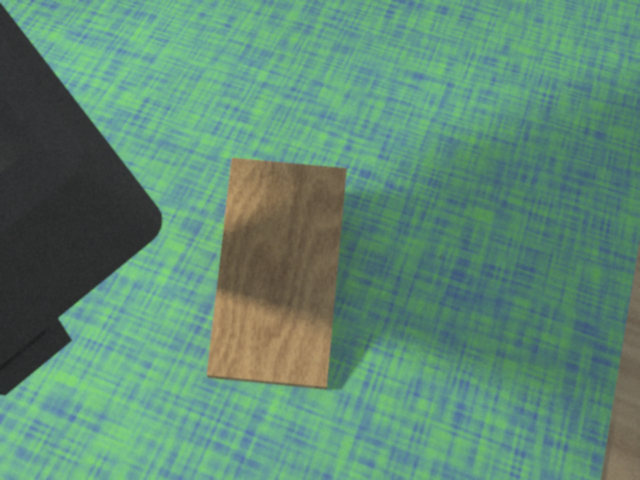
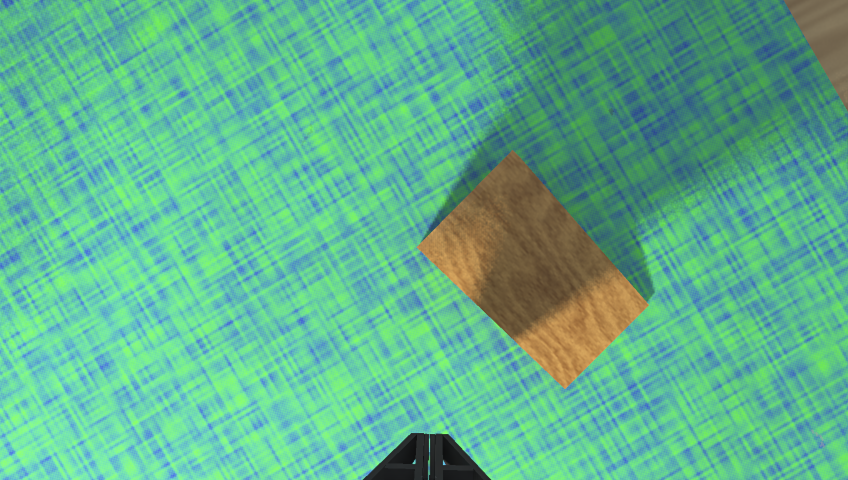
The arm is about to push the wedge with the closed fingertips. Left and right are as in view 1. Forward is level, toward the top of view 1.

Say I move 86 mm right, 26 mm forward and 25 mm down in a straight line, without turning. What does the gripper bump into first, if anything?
The wedge
